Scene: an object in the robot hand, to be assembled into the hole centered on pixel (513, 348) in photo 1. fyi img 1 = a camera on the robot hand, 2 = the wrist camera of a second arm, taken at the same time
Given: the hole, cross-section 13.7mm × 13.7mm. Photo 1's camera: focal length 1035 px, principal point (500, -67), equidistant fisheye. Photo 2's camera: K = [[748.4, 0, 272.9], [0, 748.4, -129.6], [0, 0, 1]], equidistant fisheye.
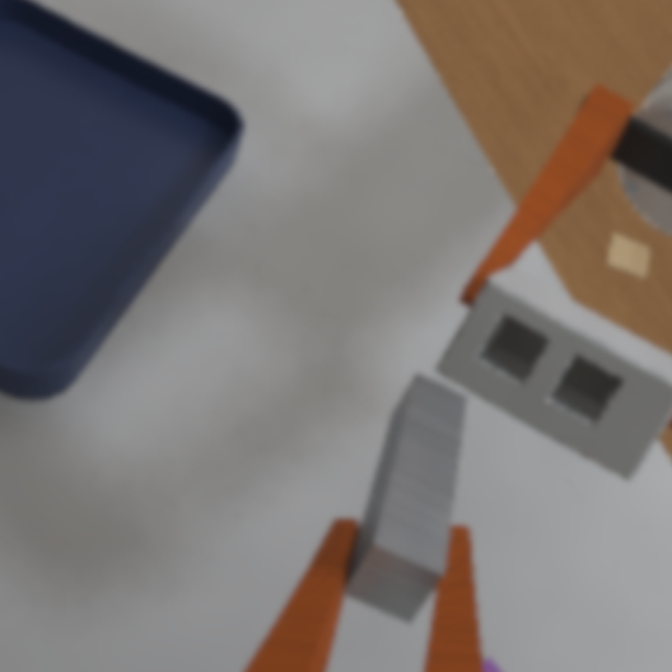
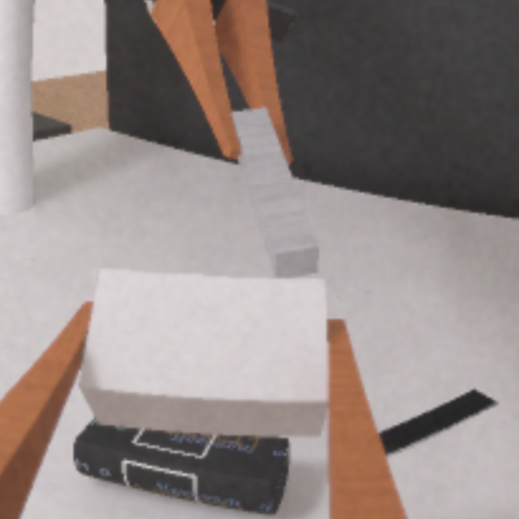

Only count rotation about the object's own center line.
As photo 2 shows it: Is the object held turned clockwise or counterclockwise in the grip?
Counterclockwise
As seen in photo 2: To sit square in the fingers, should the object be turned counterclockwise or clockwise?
Clockwise
